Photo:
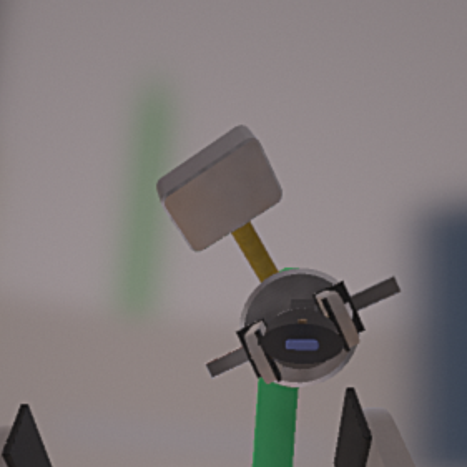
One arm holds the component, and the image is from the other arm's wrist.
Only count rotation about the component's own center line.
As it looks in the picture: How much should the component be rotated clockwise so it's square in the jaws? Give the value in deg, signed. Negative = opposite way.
-27.3
